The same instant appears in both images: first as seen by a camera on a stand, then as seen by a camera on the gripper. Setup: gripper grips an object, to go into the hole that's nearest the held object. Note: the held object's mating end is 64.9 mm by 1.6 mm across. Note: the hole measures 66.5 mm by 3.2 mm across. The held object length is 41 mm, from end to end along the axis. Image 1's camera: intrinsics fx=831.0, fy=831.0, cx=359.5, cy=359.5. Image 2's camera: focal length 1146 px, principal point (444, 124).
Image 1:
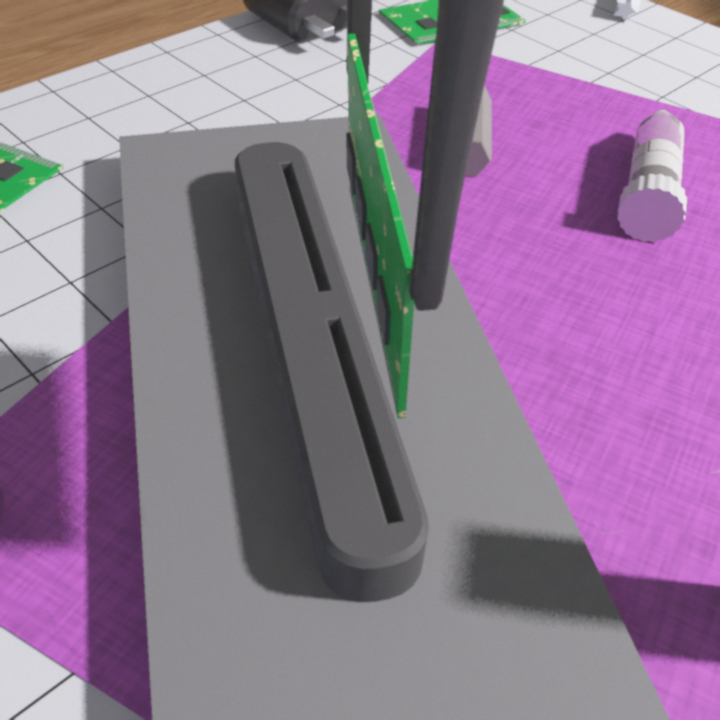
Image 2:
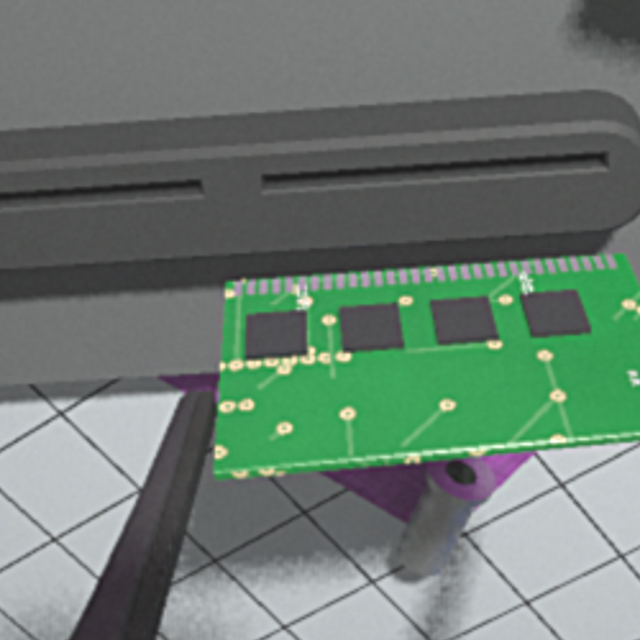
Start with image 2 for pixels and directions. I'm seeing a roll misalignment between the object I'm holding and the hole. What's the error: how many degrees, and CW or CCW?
4° CW

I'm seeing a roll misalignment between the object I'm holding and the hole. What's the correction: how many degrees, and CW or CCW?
4° CCW

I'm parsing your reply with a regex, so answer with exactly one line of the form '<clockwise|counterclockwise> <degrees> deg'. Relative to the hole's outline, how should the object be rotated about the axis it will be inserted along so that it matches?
counterclockwise 4 deg

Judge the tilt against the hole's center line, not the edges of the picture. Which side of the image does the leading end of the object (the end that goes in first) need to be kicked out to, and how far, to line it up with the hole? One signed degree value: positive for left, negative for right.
-7°

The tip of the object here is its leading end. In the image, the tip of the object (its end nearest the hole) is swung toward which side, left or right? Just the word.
left

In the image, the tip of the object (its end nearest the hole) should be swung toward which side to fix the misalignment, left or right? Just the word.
right

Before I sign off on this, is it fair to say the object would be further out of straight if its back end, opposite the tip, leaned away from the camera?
Yes

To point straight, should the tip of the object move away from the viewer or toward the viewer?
away

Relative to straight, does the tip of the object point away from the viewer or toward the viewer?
toward

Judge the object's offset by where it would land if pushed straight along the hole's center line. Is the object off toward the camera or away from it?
toward
